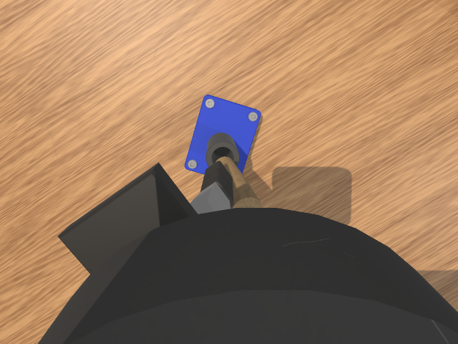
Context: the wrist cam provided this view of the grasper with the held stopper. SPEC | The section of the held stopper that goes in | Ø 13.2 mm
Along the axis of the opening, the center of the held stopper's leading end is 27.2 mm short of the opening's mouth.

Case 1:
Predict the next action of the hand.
Tilt the held stopper's back end 12° left and 15° up in the image, pivoting on its tip. Move the held stopper 1 mm down in the image. Then push it straight in.
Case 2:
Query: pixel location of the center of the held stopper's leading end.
[223, 165]
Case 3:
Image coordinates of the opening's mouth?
[222, 158]
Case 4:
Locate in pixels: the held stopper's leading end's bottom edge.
[223, 174]
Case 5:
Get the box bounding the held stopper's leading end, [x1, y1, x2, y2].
[214, 156, 233, 174]
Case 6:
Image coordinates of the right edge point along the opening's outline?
[233, 158]
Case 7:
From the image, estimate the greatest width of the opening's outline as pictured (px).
22
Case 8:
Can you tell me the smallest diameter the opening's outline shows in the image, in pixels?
22
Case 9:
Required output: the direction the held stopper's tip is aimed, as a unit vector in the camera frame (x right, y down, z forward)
[-0.24, -0.46, 0.86]
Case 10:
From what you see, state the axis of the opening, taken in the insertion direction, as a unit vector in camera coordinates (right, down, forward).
[-0.04, -0.22, 0.98]
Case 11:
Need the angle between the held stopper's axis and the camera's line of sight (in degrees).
30
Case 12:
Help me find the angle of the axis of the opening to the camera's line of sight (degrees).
10
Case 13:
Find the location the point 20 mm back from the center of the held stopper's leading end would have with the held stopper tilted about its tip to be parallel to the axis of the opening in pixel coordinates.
[225, 173]
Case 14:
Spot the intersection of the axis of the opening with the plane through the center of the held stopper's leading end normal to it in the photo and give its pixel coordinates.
[223, 167]
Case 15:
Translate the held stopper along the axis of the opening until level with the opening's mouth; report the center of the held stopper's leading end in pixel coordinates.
[222, 156]
